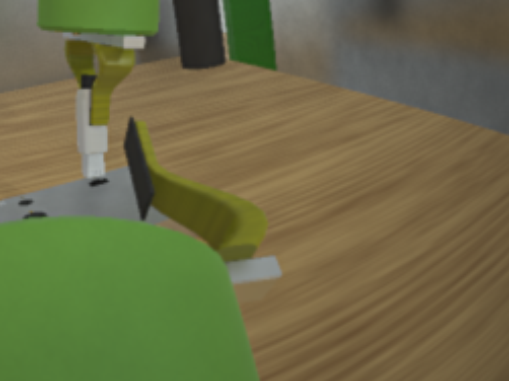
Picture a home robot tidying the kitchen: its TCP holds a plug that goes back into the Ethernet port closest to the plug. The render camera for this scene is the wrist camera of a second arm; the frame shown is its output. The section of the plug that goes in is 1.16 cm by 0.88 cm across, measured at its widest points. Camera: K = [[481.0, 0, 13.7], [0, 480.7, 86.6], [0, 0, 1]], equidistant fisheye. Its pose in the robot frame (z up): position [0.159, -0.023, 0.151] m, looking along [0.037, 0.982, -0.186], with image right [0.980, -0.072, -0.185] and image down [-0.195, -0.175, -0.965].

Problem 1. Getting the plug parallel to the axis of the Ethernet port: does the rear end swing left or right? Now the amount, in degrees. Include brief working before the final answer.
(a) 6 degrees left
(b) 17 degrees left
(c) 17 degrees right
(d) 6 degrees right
Tip at (93, 176)
50 mm back along its center line: (90, 95)
If it were straight, that would be at (81, 98)
The difference has a component of 9.4 px right
At about 1.67 px/mm, that's 9.4 / 1.67 = 5.6 mm
Its rear end leans asin(5.6 / 50) = 6° that way, so its tip points left
Final answer: a

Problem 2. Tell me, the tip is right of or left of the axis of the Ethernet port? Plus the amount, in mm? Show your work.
Tip at (93, 176), Ethernet port at (98, 182)
Gap along the axis ≈ 4.3 mm
Pushed straight in, it lands at (94, 182)
Its miss has a component of 4.1 px left
Scale that way ≈ 1.62 px/mm
Offset = 4.1 / 1.62 = 2.5 mm
Final answer: Left, 2.5 mm

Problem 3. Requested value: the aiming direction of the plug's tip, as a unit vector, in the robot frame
[-0.14, -0.16, -0.98]

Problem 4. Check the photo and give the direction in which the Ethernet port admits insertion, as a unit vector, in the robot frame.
[0.00, 0.00, -1.00]

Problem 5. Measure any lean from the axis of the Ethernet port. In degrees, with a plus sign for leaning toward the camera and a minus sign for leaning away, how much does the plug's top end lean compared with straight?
-11°

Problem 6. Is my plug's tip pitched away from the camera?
No.
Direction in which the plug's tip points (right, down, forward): [0.05, 1.00, 0.01]
